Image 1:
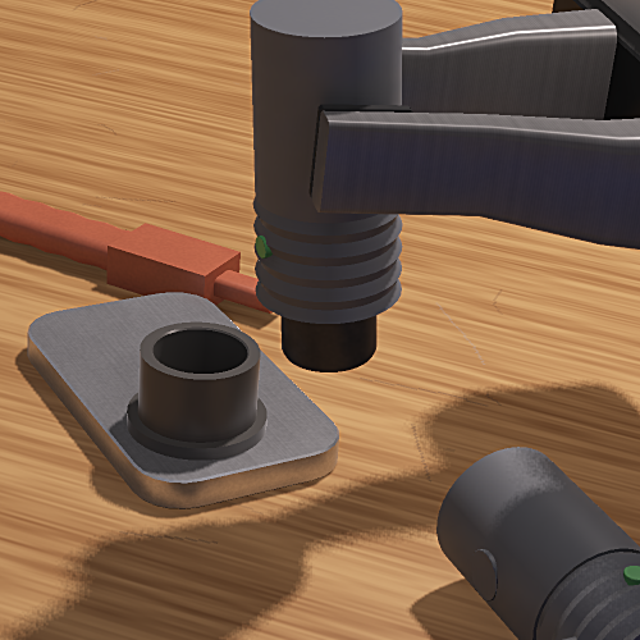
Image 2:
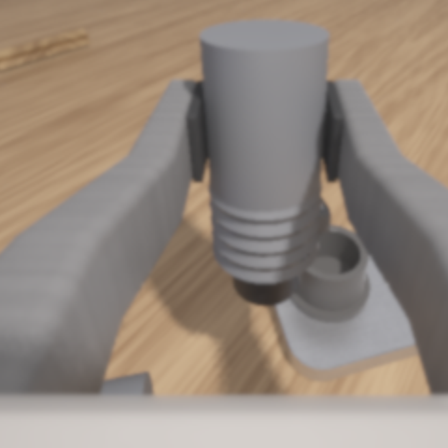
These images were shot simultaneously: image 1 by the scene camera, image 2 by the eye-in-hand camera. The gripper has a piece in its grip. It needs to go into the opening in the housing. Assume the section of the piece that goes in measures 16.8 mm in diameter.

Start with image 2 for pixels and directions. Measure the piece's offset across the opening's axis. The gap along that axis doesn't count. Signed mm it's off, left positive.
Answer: 17.3 mm
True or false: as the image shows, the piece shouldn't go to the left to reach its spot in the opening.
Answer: True
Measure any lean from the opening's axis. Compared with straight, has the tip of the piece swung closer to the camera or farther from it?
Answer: closer
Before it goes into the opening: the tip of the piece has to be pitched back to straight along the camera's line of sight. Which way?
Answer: Away from the lens
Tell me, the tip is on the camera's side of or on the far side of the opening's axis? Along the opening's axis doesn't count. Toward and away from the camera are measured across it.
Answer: Camera's side
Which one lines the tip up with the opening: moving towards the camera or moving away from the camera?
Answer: Away
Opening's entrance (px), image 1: [200, 350]
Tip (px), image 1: [329, 349]
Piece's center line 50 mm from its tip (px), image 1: [326, 85]
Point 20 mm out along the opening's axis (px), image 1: [205, 252]
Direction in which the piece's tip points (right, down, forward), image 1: [-0.01, 0.89, 0.46]
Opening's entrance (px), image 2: [331, 250]
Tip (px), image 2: [265, 280]
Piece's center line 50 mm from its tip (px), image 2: [264, 95]
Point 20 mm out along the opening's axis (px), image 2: [336, 198]
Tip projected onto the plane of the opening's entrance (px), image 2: [265, 305]
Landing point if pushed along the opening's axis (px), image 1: [325, 397]
